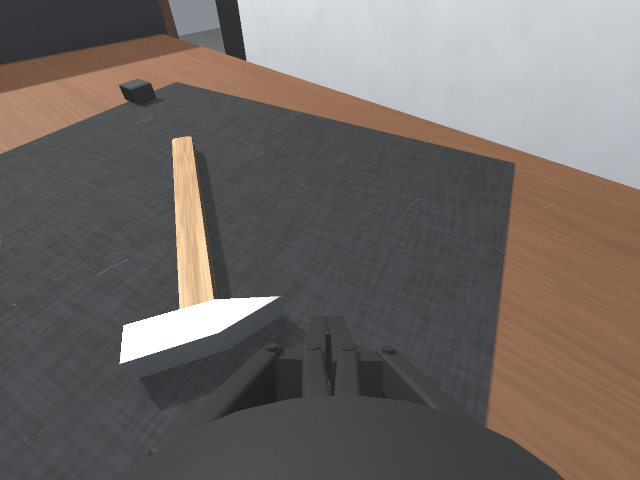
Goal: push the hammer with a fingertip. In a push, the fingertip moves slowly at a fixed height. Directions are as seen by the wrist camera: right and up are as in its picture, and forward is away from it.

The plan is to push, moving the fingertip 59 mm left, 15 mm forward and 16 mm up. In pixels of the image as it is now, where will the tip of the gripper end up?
(220, 297)

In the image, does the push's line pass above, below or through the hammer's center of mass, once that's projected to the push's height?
Above it

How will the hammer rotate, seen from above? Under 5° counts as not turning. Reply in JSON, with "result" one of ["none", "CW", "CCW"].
{"result": "CCW"}

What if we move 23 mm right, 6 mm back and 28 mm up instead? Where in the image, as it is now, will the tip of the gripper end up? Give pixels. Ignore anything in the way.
(375, 283)

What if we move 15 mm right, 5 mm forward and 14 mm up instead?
(355, 306)

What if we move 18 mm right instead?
(362, 335)
